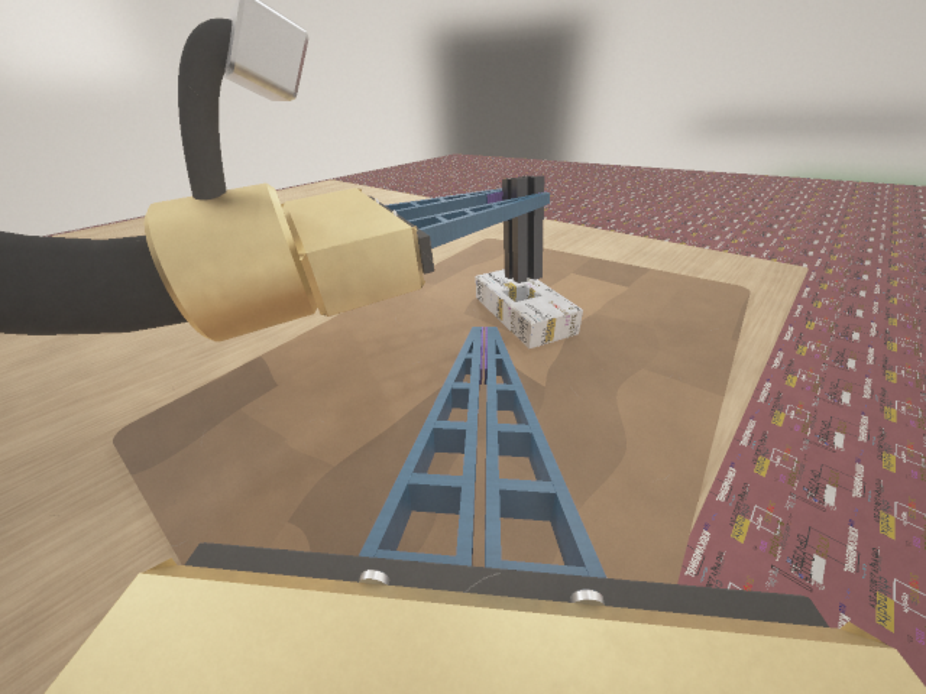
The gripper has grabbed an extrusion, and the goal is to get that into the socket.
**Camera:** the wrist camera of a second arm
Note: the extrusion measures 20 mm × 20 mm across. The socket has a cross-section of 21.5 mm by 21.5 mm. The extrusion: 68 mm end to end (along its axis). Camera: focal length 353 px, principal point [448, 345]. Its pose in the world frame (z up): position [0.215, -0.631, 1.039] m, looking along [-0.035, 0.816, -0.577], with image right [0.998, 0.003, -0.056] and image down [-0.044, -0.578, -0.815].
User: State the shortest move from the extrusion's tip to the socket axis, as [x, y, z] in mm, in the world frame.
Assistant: [-0.6, 1.8, 0.0]

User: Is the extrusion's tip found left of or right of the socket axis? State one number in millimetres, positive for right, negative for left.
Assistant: 1

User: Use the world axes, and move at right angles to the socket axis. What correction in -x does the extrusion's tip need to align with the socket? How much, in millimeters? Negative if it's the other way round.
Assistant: 1

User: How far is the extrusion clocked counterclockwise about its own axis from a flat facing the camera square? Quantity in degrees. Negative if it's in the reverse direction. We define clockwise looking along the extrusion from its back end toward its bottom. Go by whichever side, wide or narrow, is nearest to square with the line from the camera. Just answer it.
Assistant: 31

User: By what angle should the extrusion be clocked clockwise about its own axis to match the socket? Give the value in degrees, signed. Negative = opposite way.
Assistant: 0

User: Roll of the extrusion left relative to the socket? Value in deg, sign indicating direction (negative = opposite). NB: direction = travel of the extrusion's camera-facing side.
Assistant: 0

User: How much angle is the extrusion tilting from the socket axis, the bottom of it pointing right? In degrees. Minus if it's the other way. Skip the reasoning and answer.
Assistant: 4

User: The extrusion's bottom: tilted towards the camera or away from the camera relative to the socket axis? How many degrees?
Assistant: 7 degrees towards

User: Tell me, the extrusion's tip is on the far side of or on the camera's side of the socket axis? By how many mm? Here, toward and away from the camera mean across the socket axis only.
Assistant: Hard to tell from this view: somewhere between 5 mm to the camera's side and 6 mm to the far side. I'd look again from closer, or from another side.
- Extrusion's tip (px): [523, 277]
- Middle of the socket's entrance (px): [520, 292]
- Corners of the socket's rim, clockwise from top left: [501, 290], [525, 284], [540, 295], [515, 301]
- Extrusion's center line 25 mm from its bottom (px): [522, 243]
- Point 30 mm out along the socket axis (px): [523, 255]
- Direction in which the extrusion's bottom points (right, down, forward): [0.10, 0.88, 0.46]
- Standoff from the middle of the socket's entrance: 13 mm
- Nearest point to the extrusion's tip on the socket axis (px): [521, 276]
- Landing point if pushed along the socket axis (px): [521, 293]
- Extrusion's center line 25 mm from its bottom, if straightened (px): [525, 244]
